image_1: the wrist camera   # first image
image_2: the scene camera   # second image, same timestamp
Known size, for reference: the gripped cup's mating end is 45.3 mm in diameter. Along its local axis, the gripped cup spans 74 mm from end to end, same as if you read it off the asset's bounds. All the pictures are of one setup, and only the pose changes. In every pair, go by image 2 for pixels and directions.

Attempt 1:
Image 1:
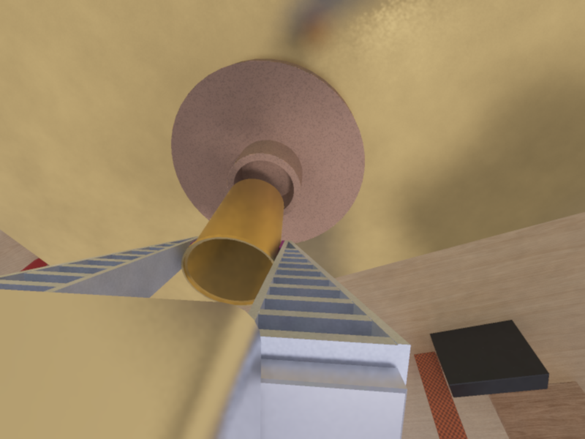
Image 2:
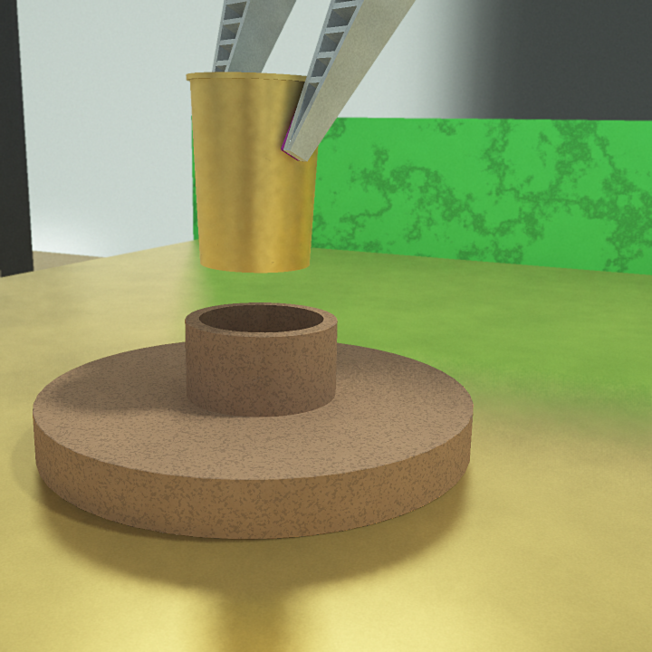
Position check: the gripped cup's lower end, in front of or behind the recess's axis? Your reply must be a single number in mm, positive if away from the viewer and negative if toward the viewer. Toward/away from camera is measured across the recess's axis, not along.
+1.4
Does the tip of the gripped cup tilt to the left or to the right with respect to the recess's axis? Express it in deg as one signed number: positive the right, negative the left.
0
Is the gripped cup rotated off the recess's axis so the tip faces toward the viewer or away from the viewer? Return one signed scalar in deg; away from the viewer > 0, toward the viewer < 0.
+1
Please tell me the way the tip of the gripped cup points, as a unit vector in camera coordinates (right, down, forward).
[-0.03, 0.97, 0.24]

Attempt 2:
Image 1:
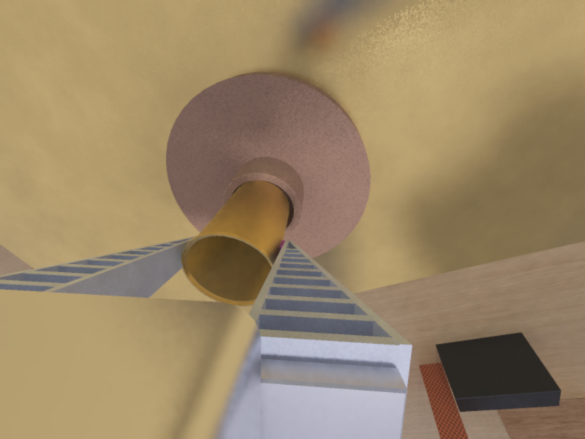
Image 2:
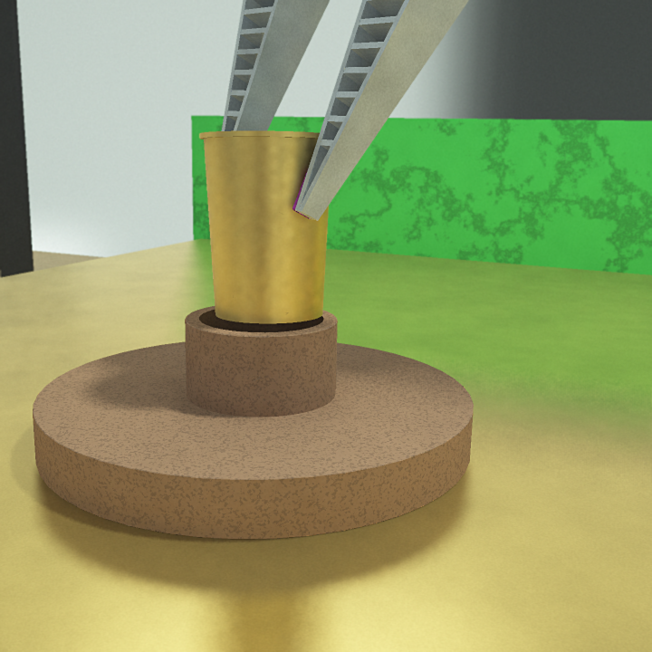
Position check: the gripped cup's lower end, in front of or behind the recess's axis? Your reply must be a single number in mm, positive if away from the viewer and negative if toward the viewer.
+2.2
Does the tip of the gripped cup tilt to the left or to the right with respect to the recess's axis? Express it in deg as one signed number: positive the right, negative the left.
+1
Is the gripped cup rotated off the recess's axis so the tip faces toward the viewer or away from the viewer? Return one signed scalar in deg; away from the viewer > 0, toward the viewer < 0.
-3
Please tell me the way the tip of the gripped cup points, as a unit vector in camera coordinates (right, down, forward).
[-0.01, 0.98, 0.19]

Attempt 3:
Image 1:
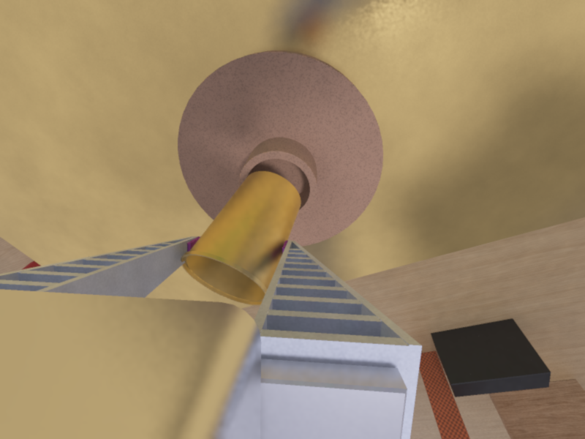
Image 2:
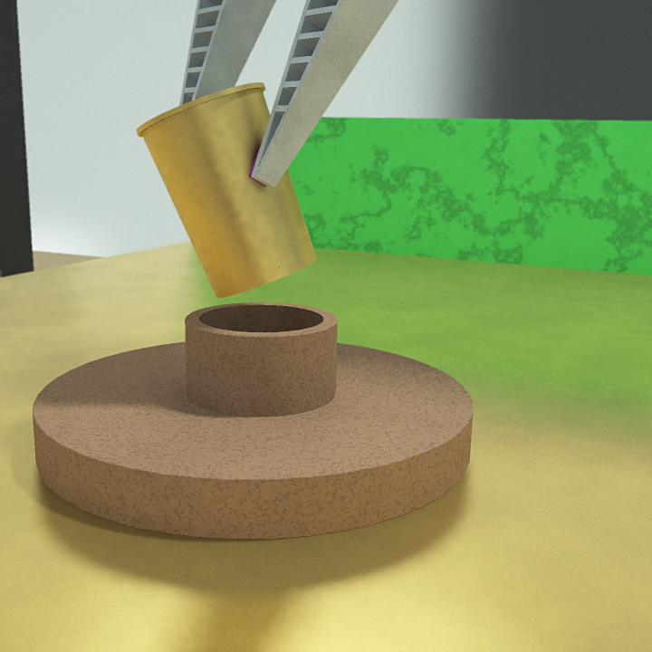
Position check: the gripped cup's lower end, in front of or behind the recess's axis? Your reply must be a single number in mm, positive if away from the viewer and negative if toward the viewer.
+4.0
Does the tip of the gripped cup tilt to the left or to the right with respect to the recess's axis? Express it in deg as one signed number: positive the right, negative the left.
+21
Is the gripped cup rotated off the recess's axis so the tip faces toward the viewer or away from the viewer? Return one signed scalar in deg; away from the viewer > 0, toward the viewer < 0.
-4
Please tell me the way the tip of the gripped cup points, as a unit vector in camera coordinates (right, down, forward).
[0.35, 0.92, 0.18]

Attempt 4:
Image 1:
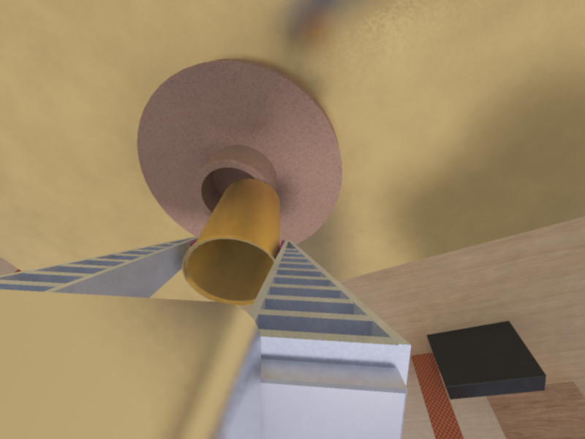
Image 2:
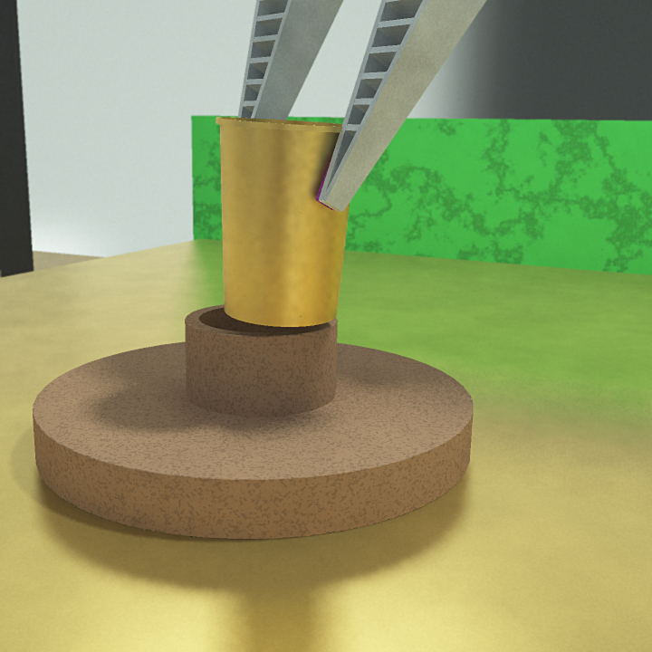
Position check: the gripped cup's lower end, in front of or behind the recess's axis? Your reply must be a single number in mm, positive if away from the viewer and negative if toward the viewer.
-14.2
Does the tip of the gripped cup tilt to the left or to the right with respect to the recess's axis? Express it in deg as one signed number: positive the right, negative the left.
-2
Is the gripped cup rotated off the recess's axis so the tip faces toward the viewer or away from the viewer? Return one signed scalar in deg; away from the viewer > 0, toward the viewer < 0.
+3
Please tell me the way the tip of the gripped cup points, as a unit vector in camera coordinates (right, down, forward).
[-0.06, 0.96, 0.27]

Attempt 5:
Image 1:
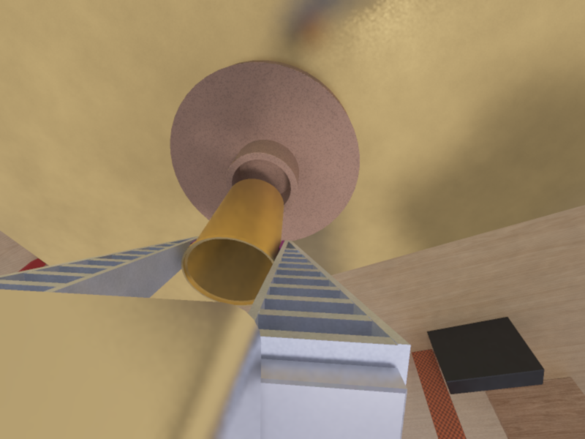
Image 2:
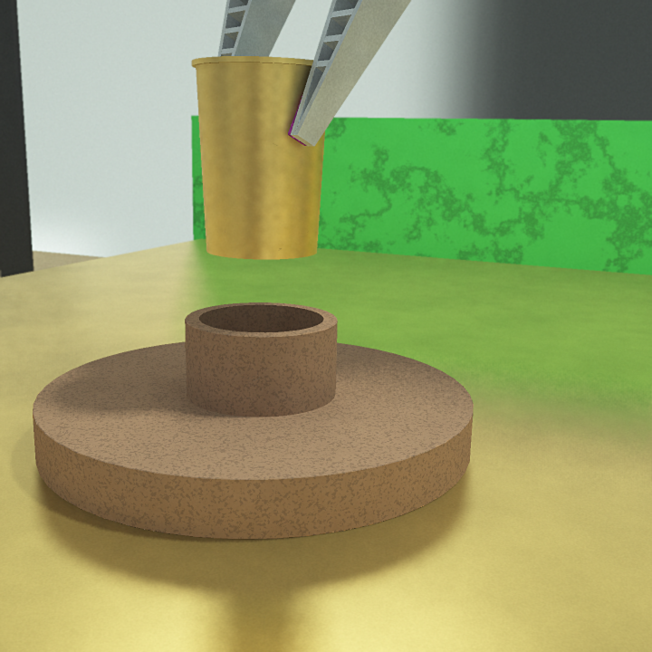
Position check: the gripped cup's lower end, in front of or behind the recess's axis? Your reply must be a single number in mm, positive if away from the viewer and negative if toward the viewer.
0.0
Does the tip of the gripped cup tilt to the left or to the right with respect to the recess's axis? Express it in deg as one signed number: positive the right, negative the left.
0
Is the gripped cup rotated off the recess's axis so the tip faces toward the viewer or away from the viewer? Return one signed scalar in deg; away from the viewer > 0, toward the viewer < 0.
0
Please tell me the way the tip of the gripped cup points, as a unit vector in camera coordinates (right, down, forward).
[-0.02, 0.97, 0.23]

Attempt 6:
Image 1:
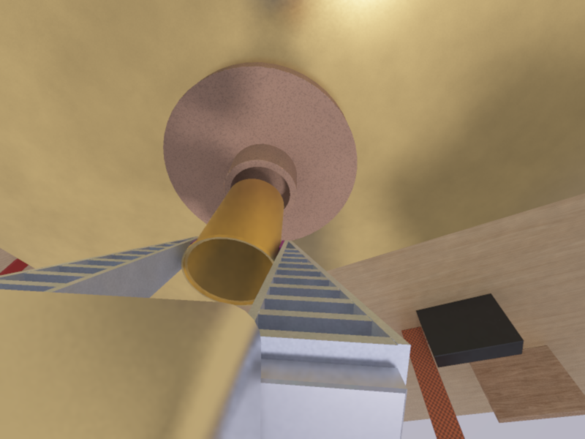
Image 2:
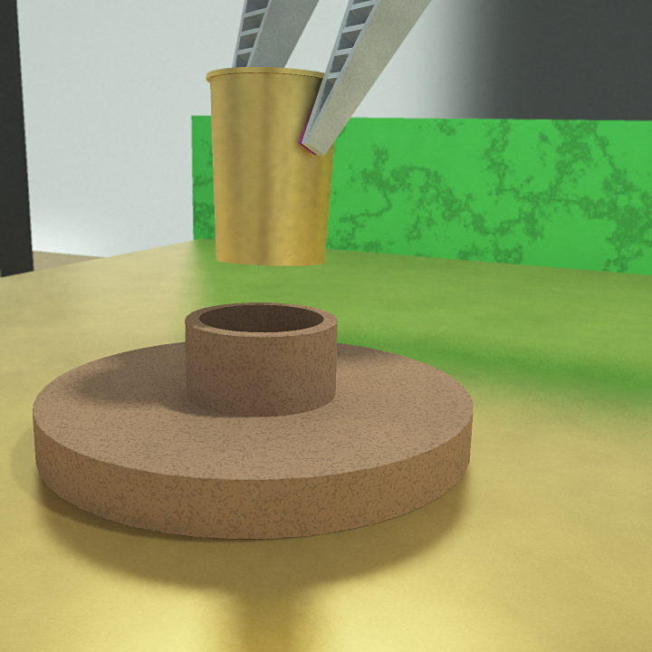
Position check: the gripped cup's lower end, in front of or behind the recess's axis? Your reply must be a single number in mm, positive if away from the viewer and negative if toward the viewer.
+3.7
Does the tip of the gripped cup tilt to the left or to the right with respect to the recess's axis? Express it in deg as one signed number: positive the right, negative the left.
-1
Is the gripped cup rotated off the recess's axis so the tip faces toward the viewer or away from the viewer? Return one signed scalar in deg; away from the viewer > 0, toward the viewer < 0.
-4
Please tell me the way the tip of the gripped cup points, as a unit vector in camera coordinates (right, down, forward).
[-0.03, 0.99, 0.16]
